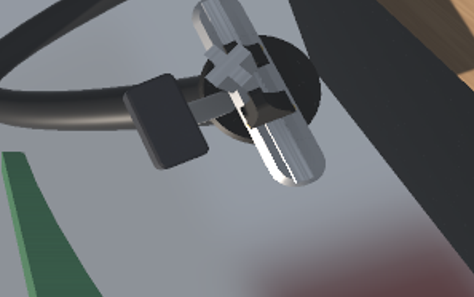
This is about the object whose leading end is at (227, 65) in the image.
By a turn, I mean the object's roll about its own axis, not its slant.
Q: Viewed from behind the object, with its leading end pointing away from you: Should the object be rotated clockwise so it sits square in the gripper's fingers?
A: no
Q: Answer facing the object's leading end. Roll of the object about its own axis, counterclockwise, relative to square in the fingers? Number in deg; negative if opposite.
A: 22.1
